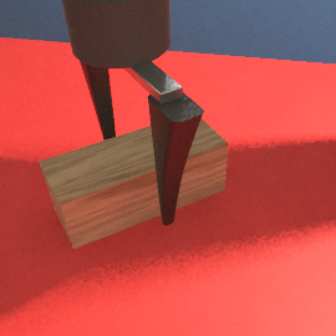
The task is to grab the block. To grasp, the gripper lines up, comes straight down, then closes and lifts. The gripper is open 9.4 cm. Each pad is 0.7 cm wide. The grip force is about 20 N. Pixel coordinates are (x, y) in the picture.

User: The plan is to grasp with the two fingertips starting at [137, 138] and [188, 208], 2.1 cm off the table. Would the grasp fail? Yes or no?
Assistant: No
